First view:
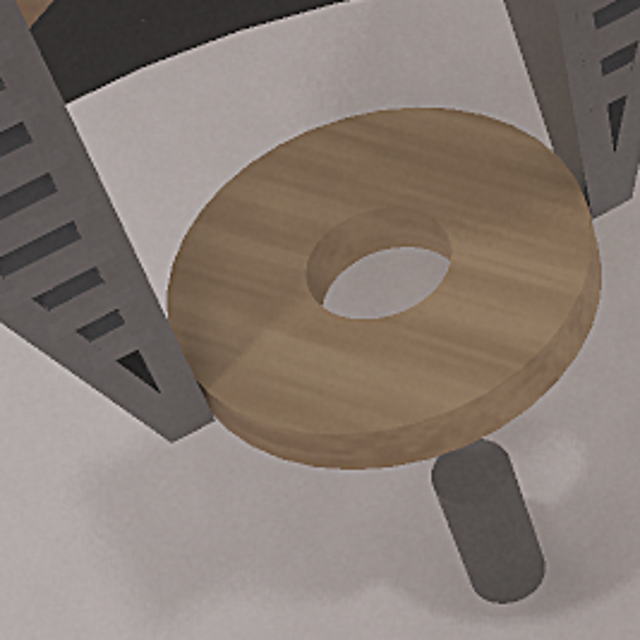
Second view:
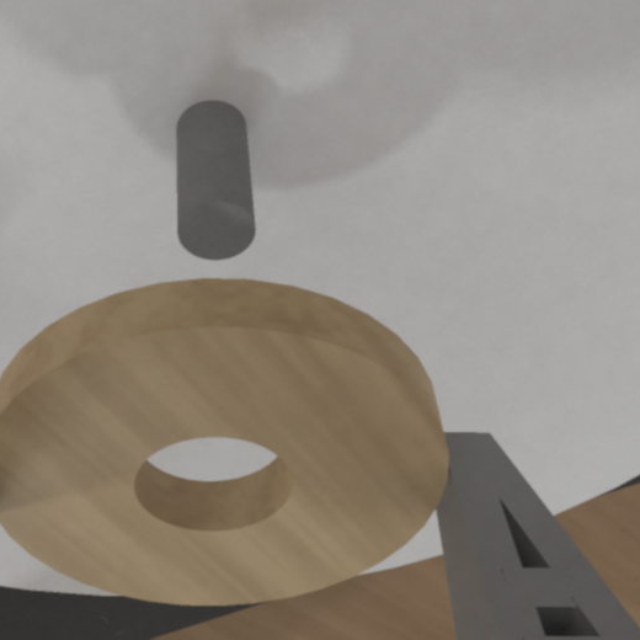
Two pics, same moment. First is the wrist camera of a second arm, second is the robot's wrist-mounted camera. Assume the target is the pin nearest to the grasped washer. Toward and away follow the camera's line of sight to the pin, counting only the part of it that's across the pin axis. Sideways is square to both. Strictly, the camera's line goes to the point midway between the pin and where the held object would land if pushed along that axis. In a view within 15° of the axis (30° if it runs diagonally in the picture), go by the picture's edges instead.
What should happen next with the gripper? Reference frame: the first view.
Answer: It's lined up and straight, so guide it straight on.
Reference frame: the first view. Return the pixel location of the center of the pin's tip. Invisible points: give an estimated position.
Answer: (471, 471)
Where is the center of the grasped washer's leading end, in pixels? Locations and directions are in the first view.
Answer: (393, 301)
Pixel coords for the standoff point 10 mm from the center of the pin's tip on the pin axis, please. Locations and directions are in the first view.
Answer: (448, 409)
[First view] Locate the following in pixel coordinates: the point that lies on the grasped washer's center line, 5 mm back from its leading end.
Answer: (379, 264)
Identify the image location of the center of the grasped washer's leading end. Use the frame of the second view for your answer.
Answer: (211, 435)
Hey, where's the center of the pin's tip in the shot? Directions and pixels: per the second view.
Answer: (216, 231)
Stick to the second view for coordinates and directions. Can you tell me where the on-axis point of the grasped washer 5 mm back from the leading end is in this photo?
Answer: (213, 483)
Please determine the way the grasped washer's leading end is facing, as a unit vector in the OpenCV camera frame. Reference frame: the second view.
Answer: [0.01, -0.70, 0.72]
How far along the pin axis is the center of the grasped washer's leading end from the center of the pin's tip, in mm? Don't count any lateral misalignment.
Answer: 26.7 mm
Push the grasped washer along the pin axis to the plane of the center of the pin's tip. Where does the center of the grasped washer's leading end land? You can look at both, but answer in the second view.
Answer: (203, 231)
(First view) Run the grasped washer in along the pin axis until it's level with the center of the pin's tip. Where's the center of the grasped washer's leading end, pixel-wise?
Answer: (459, 477)
